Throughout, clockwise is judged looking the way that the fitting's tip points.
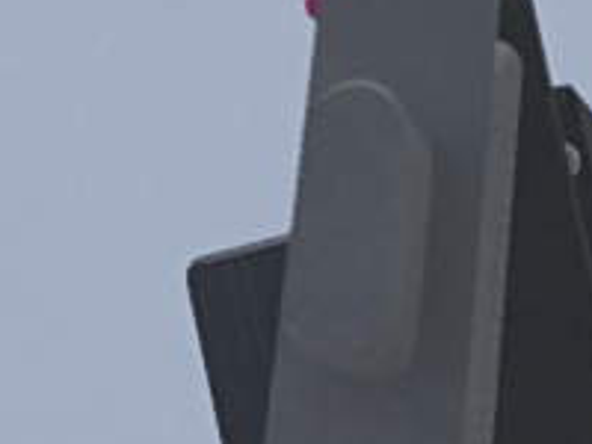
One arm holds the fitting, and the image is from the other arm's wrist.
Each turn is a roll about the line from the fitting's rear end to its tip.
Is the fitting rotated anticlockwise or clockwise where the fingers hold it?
Anticlockwise

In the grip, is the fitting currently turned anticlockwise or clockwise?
Anticlockwise
